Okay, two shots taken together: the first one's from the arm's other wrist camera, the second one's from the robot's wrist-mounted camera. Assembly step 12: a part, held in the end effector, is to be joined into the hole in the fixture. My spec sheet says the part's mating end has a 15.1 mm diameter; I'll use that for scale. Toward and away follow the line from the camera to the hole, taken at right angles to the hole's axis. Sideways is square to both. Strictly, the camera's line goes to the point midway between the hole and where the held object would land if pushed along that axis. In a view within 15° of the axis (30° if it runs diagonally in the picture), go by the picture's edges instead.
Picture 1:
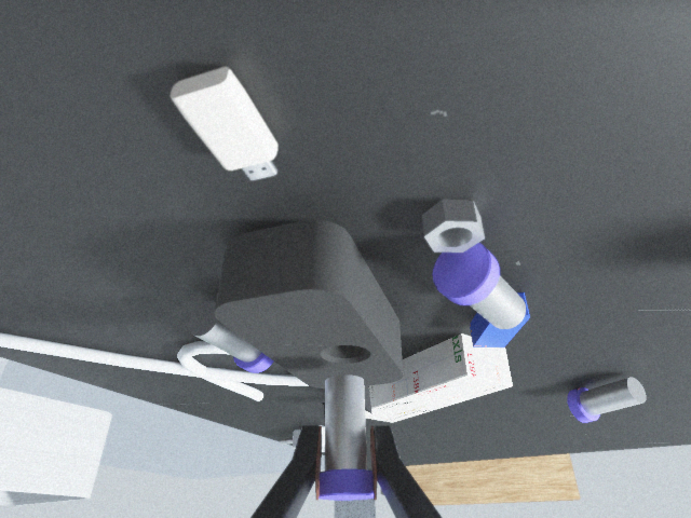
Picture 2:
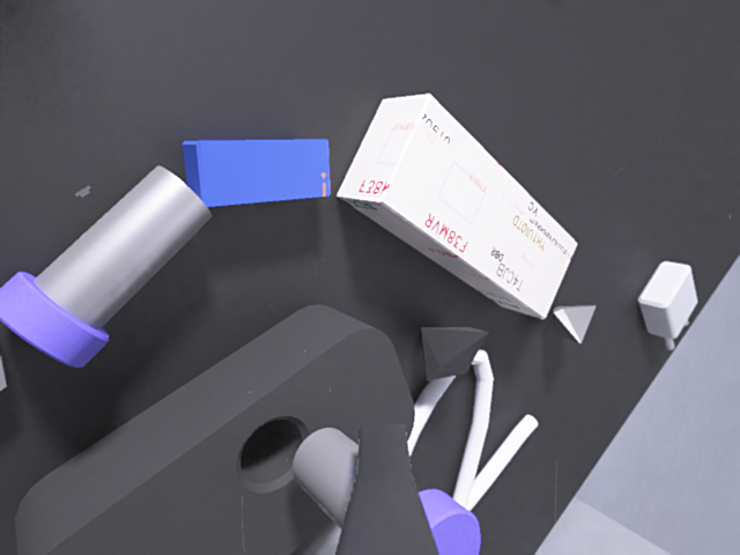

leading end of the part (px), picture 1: (344, 381)
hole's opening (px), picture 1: (345, 354)
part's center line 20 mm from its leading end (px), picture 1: (345, 435)
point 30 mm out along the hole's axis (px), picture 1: (345, 437)
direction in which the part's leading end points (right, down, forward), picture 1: [-0.02, -0.84, 0.54]
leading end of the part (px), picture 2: (320, 458)
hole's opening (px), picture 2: (275, 454)
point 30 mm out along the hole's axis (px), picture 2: (346, 529)
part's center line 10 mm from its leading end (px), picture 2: (344, 479)
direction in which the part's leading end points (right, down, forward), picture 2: [-0.60, -0.19, 0.78]
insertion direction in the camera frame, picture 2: [-0.60, -0.20, 0.77]
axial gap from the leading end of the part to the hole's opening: 0.0077 m
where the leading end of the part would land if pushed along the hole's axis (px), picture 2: (304, 443)
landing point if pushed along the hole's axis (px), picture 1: (344, 361)

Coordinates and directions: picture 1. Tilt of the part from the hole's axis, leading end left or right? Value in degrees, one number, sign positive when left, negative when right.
1.0

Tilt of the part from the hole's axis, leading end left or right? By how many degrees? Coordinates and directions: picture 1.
1.0 degrees left

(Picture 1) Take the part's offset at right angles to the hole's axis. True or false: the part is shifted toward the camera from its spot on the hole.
False

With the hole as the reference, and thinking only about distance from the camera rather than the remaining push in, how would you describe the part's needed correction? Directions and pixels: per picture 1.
Closer to the camera

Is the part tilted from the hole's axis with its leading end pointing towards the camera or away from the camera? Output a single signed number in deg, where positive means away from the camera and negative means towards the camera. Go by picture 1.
0.0
